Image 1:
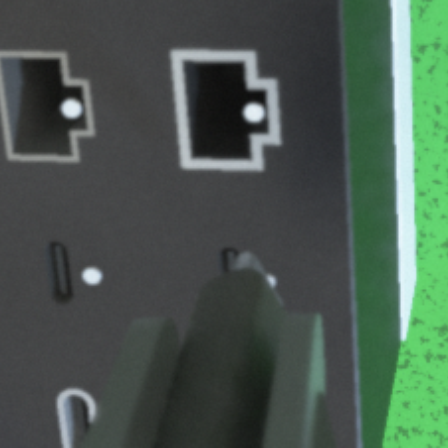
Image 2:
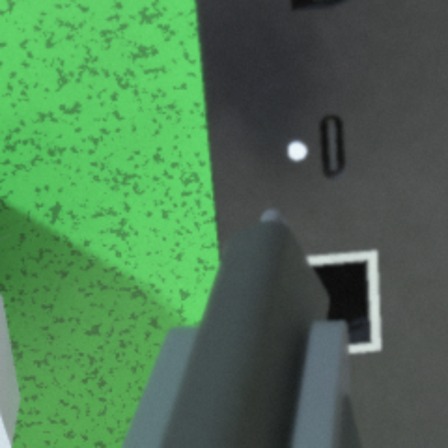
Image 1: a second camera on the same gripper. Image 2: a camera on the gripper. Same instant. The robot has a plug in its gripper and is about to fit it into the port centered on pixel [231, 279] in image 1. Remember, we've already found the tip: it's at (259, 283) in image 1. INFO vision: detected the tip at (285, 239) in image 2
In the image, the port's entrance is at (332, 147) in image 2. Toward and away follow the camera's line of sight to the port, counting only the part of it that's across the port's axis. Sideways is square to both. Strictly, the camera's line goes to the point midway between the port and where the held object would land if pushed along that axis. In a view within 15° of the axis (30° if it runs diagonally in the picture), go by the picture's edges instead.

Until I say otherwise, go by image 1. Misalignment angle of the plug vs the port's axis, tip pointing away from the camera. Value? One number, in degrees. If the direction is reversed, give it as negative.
3
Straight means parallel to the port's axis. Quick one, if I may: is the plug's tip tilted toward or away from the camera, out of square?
Away
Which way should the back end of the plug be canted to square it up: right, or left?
It should be canted left.
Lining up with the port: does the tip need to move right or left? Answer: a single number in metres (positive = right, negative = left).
-0.0031
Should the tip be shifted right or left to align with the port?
left
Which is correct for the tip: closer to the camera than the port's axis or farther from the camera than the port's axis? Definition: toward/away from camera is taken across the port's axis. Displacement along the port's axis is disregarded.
closer
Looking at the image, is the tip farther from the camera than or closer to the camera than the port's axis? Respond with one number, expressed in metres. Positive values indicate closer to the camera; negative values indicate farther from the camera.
0.0081
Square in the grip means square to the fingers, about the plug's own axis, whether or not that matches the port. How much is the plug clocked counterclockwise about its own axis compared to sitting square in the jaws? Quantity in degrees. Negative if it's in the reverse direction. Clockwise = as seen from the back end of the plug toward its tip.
23
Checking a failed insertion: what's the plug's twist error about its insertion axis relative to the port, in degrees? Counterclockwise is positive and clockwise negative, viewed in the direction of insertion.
23°
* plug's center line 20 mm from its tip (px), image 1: (235, 404)
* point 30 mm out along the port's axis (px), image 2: (346, 282)
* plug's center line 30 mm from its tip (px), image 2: (245, 416)
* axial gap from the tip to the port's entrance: 0.0100 m
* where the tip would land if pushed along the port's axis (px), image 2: (285, 197)
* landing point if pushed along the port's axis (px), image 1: (278, 235)
